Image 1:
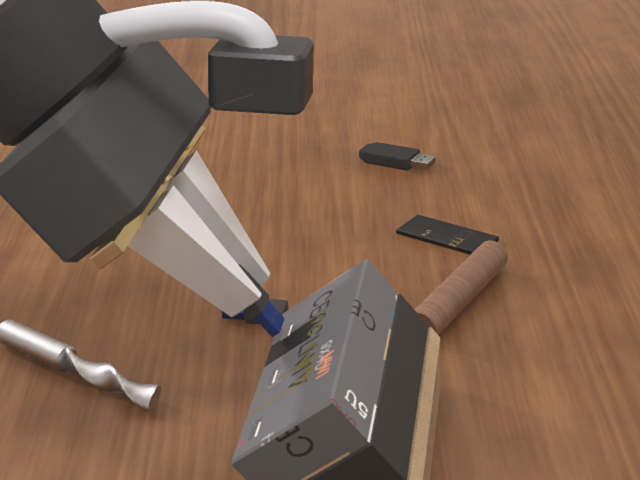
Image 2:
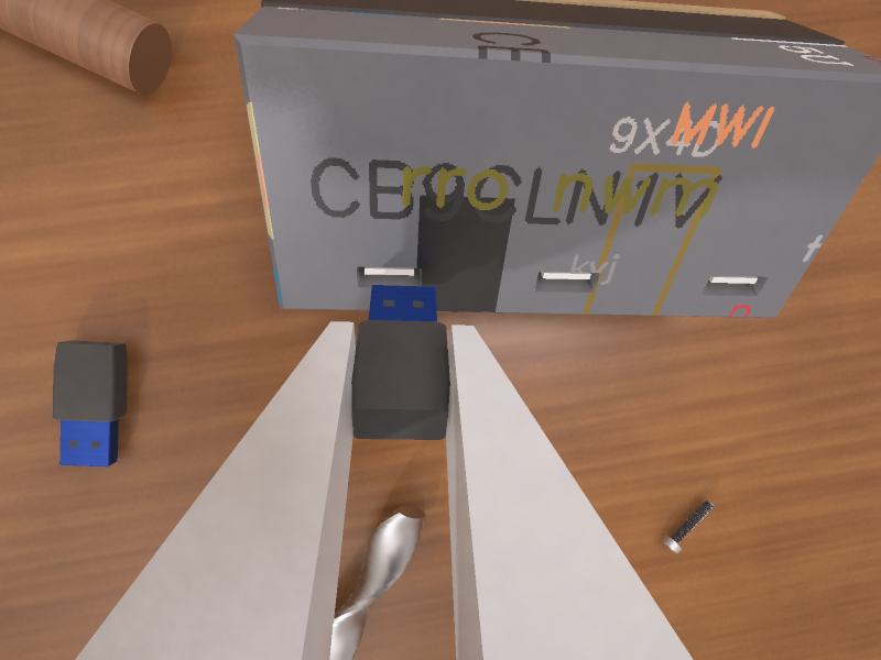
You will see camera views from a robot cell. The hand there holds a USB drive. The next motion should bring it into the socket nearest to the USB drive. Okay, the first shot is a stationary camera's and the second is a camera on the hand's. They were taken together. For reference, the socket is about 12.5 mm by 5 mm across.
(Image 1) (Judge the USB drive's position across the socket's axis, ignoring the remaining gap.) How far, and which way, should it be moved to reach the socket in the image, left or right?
2 mm right
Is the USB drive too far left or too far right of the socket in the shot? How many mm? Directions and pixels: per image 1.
Left, 2 mm
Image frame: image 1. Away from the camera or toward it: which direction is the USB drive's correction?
Away from the camera.
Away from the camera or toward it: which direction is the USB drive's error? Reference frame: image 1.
Toward the camera.
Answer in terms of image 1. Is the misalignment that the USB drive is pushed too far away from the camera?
No
